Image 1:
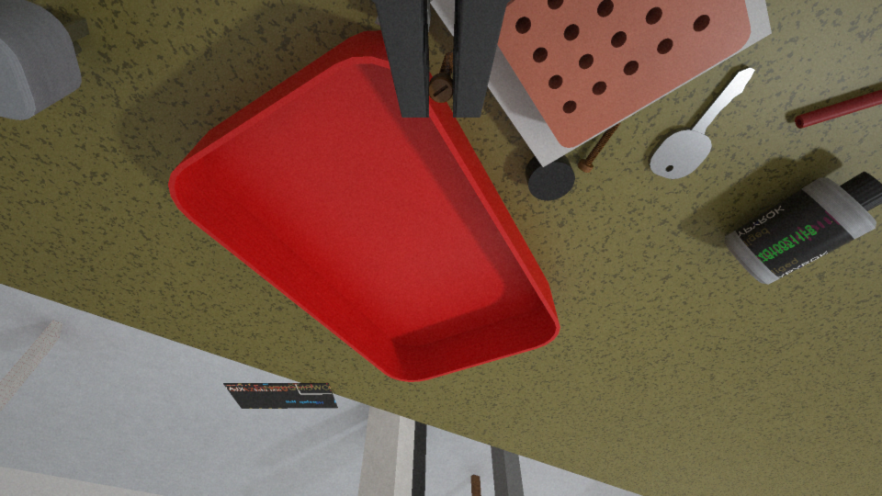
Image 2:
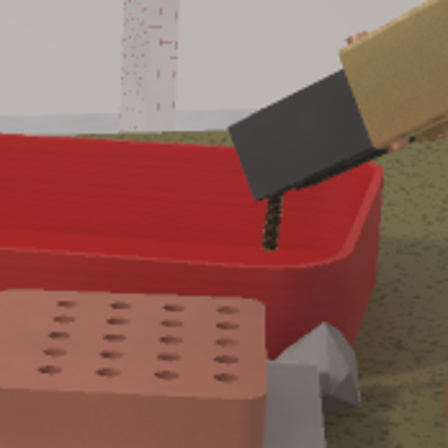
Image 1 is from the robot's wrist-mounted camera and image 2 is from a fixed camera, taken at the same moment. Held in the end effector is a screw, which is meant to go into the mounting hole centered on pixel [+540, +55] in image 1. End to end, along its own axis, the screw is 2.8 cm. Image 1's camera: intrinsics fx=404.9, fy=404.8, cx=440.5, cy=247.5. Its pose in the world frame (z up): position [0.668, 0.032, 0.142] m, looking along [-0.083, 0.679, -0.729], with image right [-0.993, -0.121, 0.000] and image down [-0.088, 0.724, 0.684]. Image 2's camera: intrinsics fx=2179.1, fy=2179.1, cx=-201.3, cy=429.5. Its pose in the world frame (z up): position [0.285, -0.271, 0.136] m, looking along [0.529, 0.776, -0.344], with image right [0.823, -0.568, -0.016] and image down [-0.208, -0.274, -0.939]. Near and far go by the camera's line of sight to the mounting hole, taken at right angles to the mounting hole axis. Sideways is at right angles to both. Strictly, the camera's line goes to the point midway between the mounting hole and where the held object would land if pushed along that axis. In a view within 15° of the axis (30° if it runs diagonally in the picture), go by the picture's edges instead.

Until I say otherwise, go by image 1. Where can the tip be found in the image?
(449, 57)
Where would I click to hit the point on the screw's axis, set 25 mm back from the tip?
(441, 86)
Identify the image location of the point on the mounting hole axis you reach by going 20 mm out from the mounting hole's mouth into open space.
(551, 75)
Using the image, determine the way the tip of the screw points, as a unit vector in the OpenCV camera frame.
[0.12, -0.68, 0.72]
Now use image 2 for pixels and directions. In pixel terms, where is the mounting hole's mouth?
(174, 308)
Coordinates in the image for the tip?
(268, 249)
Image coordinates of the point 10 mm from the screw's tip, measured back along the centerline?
(274, 208)
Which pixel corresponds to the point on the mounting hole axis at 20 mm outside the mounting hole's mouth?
(178, 223)
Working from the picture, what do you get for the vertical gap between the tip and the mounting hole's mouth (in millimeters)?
8 mm
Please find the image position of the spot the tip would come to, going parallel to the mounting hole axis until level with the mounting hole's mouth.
(267, 281)
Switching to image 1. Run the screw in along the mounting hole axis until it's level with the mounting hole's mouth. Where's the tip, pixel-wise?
(449, 50)
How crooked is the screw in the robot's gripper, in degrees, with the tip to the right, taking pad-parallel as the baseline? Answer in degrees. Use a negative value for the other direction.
7
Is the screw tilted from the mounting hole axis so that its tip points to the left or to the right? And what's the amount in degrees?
Right, 6°
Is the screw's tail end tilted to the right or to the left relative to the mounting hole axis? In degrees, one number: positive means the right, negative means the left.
-6
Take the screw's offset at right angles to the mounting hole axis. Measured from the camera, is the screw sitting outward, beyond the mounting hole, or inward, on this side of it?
Inward
